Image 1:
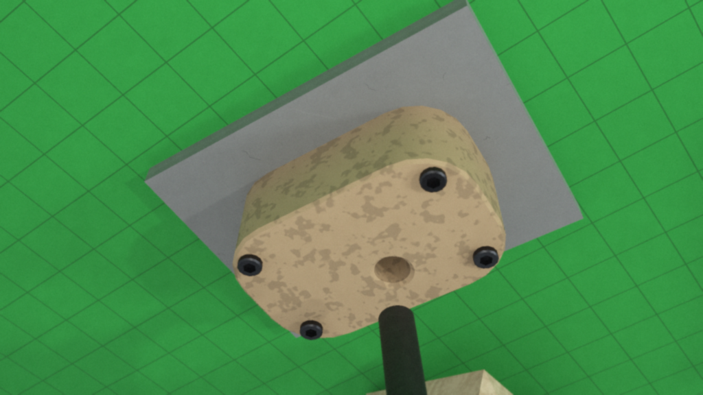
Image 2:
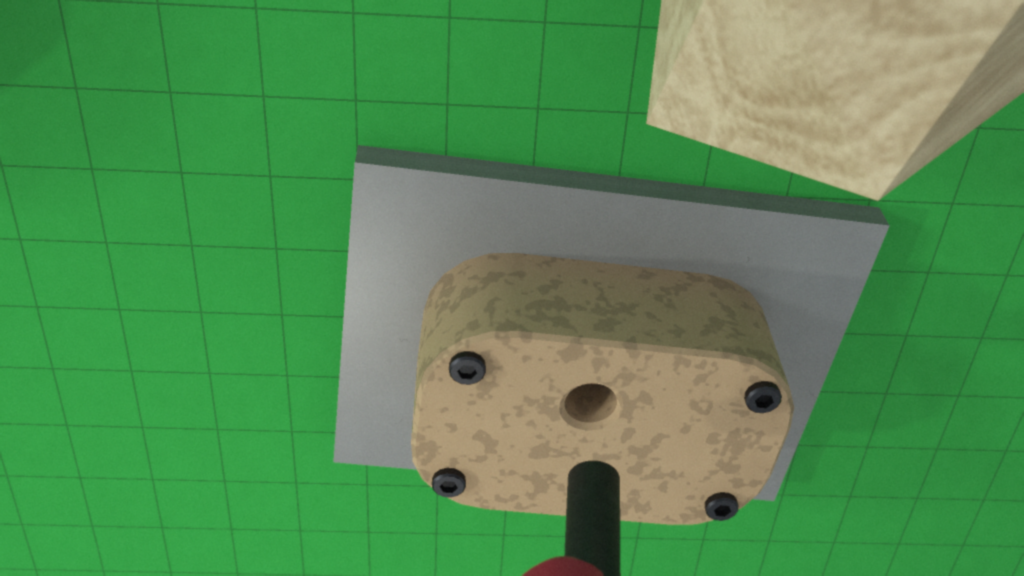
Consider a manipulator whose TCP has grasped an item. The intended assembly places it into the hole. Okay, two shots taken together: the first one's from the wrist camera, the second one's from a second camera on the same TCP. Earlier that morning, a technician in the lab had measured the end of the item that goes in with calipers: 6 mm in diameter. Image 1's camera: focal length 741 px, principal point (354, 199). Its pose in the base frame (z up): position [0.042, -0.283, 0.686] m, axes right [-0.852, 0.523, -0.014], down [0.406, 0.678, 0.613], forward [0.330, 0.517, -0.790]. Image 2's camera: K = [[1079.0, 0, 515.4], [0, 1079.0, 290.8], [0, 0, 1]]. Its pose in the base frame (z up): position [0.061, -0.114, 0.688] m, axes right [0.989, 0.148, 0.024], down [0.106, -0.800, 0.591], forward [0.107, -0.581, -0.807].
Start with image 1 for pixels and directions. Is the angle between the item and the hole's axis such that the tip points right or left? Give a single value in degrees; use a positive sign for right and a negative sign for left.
-4
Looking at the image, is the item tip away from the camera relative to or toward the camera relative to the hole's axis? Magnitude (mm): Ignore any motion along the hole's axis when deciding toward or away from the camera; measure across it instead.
toward, 0.6 mm
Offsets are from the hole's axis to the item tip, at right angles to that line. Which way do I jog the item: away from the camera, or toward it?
away
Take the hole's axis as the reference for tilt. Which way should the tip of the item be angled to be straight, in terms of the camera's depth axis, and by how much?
Toward the camera, 4°
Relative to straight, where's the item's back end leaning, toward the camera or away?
It's leaning toward the camera.
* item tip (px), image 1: (396, 318)
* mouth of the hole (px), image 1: (392, 272)
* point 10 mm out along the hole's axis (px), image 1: (394, 313)
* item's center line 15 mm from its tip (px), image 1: (405, 387)
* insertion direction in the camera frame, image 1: [0.01, -0.61, 0.79]
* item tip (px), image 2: (593, 478)
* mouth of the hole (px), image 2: (591, 406)
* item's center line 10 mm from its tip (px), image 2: (592, 547)
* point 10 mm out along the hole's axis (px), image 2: (598, 465)
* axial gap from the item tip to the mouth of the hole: 11.9 mm
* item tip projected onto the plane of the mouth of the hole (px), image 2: (585, 408)
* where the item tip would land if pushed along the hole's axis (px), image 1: (394, 269)
